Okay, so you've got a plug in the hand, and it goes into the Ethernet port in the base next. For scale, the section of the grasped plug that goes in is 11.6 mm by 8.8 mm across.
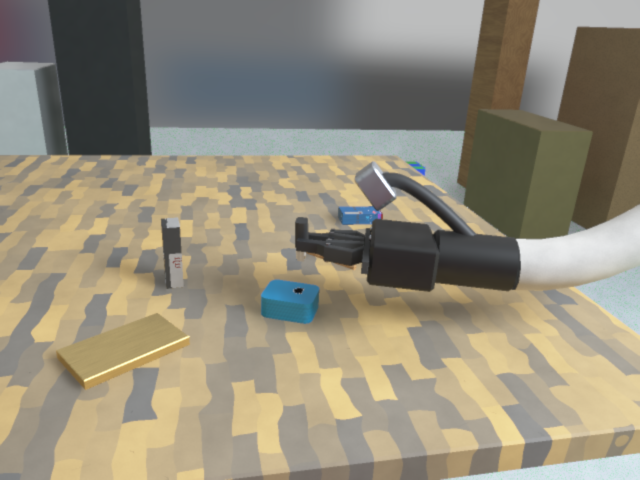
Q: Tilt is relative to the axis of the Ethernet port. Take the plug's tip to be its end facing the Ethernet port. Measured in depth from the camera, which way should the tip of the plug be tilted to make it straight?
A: Toward the camera

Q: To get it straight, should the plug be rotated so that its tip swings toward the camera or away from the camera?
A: Toward the camera

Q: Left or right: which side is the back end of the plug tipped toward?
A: Left

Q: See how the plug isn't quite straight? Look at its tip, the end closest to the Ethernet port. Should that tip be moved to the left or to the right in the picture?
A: Left

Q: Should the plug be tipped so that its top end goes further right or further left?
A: right
